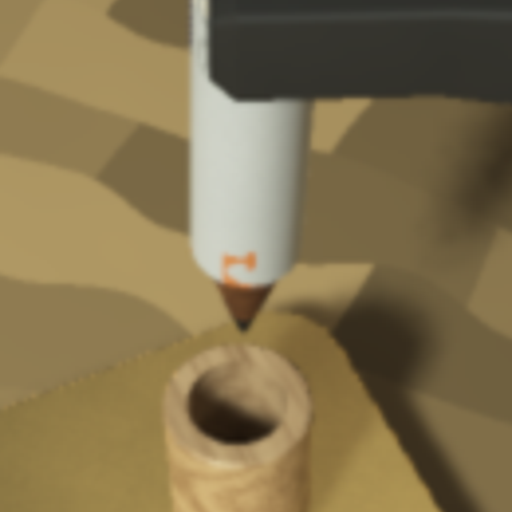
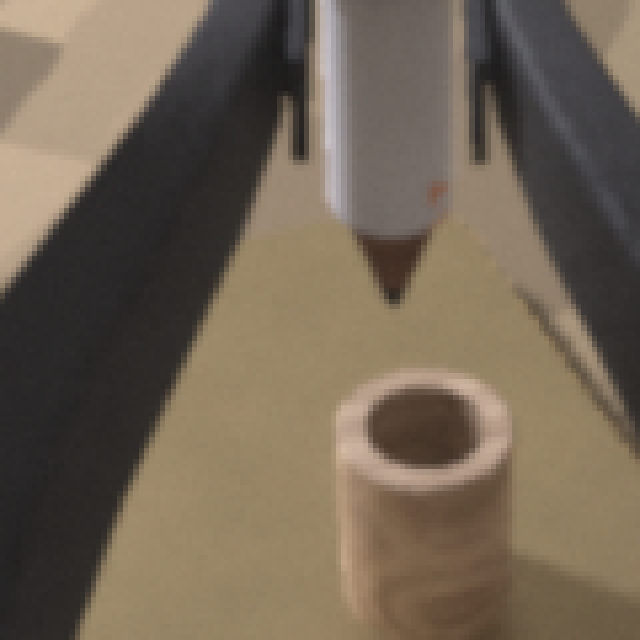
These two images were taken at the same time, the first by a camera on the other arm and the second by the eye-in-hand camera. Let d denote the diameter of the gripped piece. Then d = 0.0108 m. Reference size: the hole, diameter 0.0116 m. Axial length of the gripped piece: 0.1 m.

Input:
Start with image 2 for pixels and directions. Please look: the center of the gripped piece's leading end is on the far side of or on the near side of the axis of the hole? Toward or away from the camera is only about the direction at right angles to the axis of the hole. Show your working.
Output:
Image 2: leading end at [393, 303], hole at [425, 427]
Image 1: leading end at [243, 328], hole at [237, 402]
Let g be the gap along the axis, d the offset away from image 2's camera, and s the offset to the right in image 2
s ≈ -2.8 mm
In image 2 it looks 11.6 mm out along the axis: 0.68 g + 0.73 d + 0.01 s = 11.6
In image 1 it looks 0.9 mm across the axis (right is positive): -1.0 d - 0.01 s = 0.9
Solving: g = 18.0 mm, d = -0.9 mm
So: Near side
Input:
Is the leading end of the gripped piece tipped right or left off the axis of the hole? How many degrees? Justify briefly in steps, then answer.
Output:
Leading end at [393, 303]
30 mm back along its center line: [389, 53]
If it were straight, that would be at [390, 43]
The difference has a component of 1.0 px left
At about 12.29 px/mm, that's 1.0 / 12.29 = 0.1 mm
Its back end leans asin(0.1 / 30) = 0° that way
So: 0 degrees
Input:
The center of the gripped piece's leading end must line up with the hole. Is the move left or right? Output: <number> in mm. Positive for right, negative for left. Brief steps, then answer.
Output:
Leading end at [393, 303], hole at [425, 427]
Gap along the axis ≈ 17.9 mm
Pushed straight in, it lands at [396, 433]
Its miss has a component of 29.4 px left
Scale that way ≈ 10.61 px/mm
Offset = 29.4 / 10.61 = 2.8 mm
So: 2.8
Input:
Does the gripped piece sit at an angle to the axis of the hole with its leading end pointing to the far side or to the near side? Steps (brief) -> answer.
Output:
Leading end at [393, 303]
30 mm back along its center line: [389, 53]
If it were straight, that would be at [390, 43]
The difference has a component of 9.6 px to the near side
At about 6.98 px/mm, that's 9.6 / 6.98 = 1.4 mm
Its back end leans asin(1.4 / 30) = 3° that way, so its leading end points to the far side
So: Far side
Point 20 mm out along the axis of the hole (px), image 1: [232, 295]
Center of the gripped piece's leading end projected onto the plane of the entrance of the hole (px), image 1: [246, 422]
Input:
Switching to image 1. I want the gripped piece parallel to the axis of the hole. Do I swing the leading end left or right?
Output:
Right
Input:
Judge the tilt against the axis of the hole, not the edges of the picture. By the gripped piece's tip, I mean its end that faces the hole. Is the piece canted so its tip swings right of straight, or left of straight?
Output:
Left
